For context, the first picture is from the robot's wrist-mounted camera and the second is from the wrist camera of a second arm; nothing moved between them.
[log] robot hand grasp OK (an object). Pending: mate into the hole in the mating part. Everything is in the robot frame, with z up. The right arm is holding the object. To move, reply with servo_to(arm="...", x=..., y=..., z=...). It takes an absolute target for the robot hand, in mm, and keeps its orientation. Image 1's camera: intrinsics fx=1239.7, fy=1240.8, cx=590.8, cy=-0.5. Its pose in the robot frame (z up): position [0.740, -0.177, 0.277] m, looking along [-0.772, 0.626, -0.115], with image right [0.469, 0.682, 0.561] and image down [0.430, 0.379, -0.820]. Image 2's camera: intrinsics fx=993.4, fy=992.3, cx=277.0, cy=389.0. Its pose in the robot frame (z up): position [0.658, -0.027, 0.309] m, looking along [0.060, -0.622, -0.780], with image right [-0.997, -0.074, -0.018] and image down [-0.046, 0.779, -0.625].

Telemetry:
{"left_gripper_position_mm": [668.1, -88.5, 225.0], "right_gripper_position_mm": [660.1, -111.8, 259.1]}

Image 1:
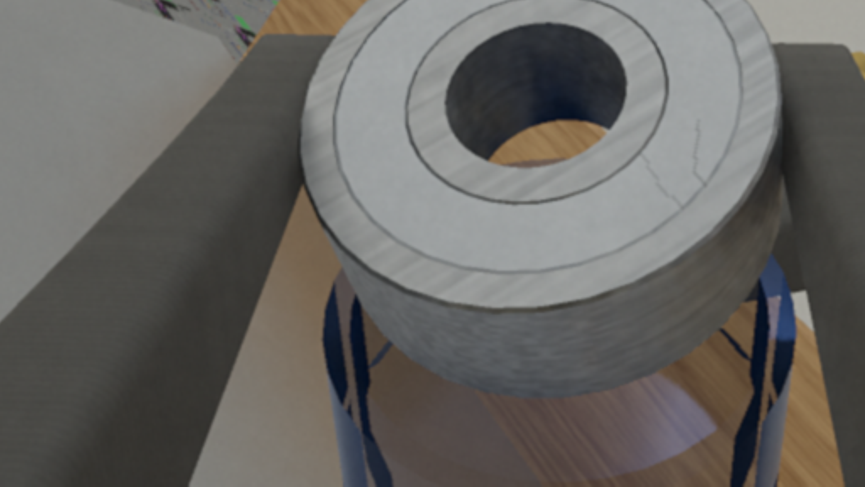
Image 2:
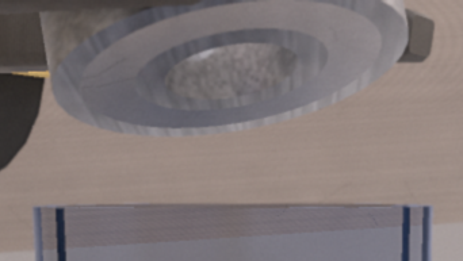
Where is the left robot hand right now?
[668.1, -88.5, 225.0]
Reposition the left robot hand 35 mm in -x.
servo_to(arm="left", x=633.1, y=-88.5, z=225.0)
